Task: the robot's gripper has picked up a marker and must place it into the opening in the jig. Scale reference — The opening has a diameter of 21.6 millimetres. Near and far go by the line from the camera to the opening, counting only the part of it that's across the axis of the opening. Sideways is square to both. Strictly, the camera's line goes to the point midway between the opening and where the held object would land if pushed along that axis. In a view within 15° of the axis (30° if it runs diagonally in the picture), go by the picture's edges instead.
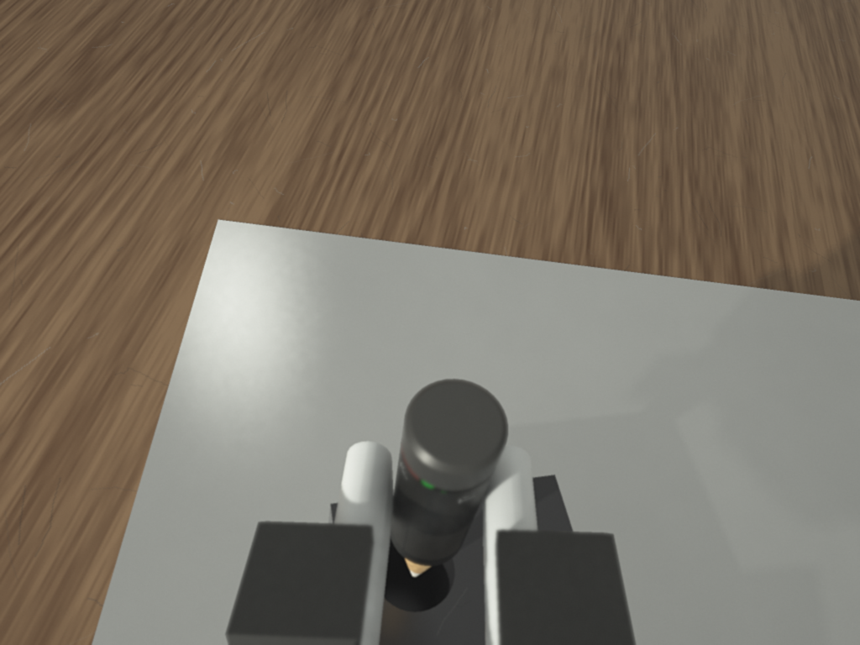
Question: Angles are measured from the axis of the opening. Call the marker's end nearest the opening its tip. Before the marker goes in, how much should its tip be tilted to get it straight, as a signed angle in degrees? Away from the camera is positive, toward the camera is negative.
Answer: -4.2°
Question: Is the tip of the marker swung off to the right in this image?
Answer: Yes.
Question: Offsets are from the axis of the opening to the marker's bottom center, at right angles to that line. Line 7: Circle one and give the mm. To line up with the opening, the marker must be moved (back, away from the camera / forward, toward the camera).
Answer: Back, away from the camera, 1.5 mm
